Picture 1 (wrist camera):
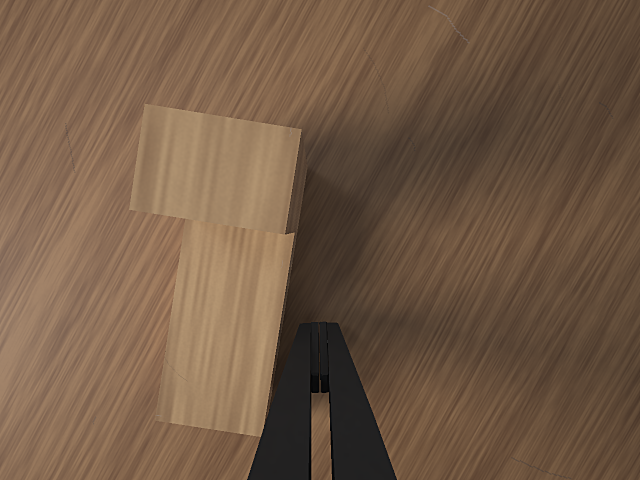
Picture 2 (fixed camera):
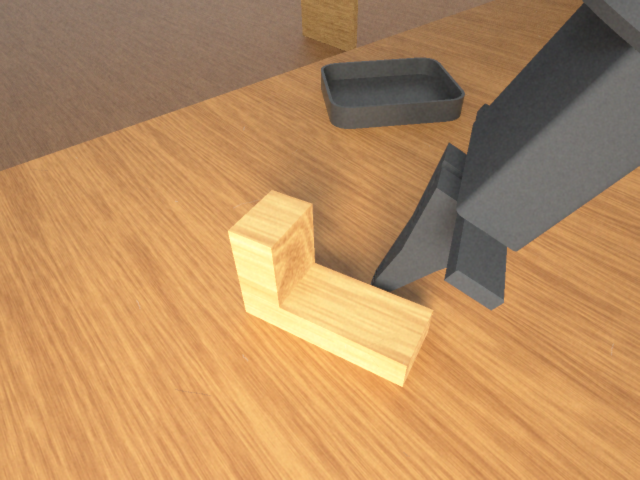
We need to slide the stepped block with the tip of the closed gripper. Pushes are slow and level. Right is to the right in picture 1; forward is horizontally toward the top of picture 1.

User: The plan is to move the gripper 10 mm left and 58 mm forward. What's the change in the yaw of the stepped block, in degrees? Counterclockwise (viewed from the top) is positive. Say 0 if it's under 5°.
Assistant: 23

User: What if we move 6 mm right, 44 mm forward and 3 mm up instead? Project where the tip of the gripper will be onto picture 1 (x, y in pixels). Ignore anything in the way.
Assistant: (340, 189)
